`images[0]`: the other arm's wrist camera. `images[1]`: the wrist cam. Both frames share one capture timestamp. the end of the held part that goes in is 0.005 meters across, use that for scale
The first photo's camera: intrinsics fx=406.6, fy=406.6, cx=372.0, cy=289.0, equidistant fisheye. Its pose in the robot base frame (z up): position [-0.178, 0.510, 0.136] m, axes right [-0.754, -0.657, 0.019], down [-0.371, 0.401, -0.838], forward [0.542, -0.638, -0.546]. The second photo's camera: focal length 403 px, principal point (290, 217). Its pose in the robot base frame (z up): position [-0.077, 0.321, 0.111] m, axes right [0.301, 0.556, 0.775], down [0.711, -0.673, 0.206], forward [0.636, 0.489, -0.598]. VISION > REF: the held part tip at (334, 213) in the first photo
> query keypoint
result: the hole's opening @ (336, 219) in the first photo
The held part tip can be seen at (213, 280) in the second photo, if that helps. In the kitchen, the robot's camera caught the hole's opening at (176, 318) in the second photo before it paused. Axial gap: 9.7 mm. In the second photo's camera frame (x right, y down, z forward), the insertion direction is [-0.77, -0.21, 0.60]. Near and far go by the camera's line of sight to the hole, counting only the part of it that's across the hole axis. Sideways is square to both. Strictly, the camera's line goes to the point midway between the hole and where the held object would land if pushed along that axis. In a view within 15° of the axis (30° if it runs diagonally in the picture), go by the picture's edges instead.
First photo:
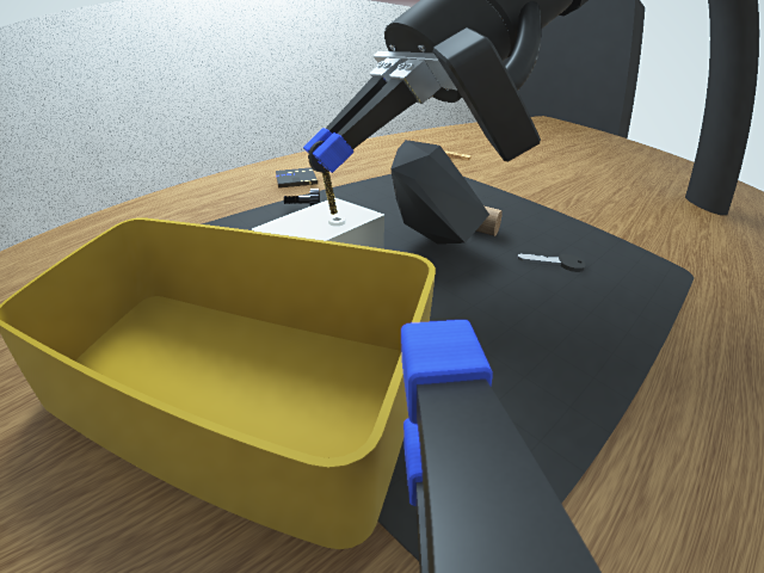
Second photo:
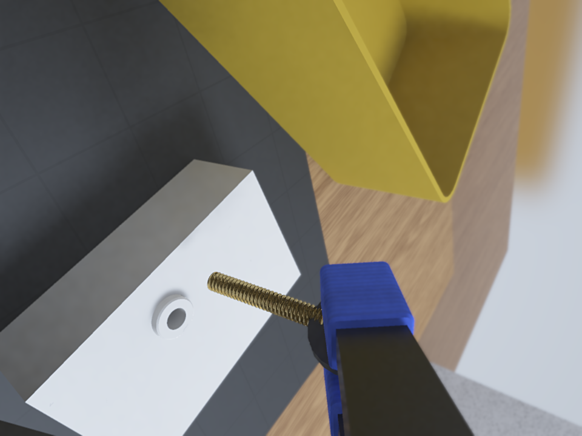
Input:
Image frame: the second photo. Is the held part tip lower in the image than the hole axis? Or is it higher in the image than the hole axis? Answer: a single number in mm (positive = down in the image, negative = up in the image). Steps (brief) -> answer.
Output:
Tip at (213, 280), hole at (176, 318)
Gap along the axis ≈ 9.7 mm
Pushed straight in, it lands at (188, 269)
Its miss has a component of 49.2 px up in the image
Scale that way ≈ 3.99 px/mm
Offset = 49.2 / 3.99 = 12.3 mm
Answer: -12.3

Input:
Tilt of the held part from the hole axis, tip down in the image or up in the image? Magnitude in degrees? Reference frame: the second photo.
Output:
down, 5 degrees

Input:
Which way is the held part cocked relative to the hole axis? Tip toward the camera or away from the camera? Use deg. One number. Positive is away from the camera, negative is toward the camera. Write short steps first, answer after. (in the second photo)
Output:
If it were straight, the held part would be seen about 46° from end-on
It's seen about 55° from end-on
Its rear end leans 55 - 46 = 9° away from the camera, so its tip points toward the camera
Answer: -9
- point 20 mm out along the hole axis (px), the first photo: (336, 190)
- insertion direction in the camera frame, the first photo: [-0.02, 0.84, 0.55]
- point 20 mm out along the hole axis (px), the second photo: (228, 349)
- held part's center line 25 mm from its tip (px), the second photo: (302, 312)
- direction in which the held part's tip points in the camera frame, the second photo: [-0.87, -0.21, 0.45]
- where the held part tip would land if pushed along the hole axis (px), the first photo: (334, 227)

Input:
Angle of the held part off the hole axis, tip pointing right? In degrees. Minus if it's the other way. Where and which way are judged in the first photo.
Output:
10

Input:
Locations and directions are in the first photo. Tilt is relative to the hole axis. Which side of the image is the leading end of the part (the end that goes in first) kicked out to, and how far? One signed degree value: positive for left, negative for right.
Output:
-10°
